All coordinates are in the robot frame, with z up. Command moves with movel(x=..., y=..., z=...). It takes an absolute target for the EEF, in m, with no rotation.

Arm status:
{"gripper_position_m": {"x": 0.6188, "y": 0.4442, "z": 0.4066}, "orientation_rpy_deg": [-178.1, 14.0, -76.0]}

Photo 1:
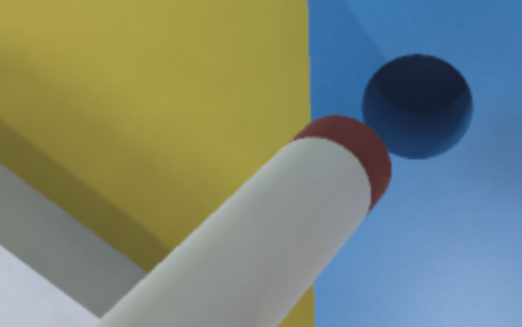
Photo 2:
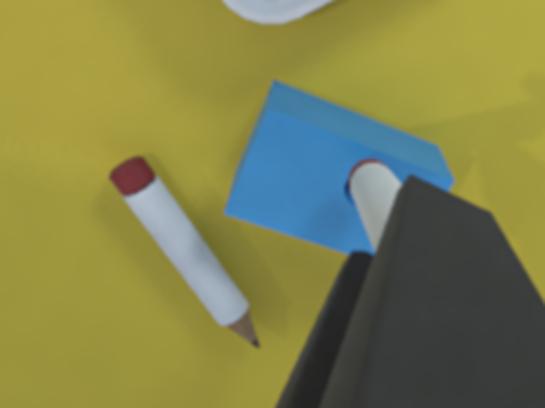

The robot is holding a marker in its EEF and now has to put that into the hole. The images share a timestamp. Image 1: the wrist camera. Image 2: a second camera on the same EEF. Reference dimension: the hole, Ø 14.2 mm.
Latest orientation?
[-178.1, 14.0, -76.0]

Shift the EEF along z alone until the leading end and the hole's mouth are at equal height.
movel(x=0.6188, y=0.4442, z=0.3951)
